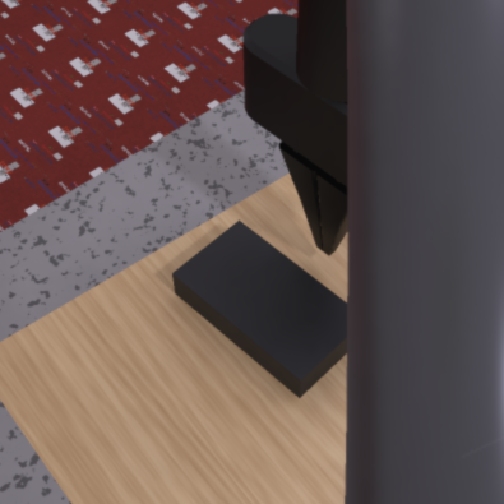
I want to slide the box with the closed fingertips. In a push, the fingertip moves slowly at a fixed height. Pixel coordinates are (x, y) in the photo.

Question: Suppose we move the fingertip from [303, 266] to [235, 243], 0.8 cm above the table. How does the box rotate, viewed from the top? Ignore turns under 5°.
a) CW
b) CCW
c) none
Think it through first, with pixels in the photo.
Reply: In the photo, it goes mostly left.
The center of mass is at [268, 305].
The push's line passes above the center of mass.
Pushing left, above the center of mass, turns it counterclockwise.
Answer: b
